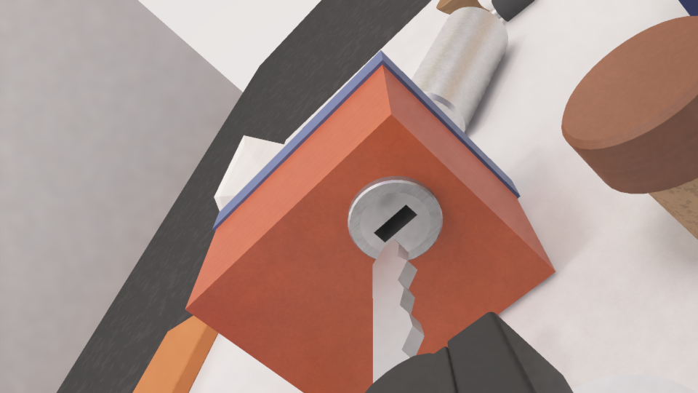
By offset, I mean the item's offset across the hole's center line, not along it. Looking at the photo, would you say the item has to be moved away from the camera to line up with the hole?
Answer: Yes

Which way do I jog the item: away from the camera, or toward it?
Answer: away

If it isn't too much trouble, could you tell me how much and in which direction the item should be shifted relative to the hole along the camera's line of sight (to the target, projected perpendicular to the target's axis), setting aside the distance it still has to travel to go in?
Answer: 1 mm away from the camera

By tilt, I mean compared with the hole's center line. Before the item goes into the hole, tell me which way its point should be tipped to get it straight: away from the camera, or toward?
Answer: Away

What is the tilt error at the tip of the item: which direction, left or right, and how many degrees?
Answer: Right, 2°

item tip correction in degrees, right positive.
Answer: -2

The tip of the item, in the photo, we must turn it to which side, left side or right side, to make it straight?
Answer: left

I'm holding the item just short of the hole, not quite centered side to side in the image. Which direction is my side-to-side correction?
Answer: Rightward.

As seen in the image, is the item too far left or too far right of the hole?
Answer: Too far left
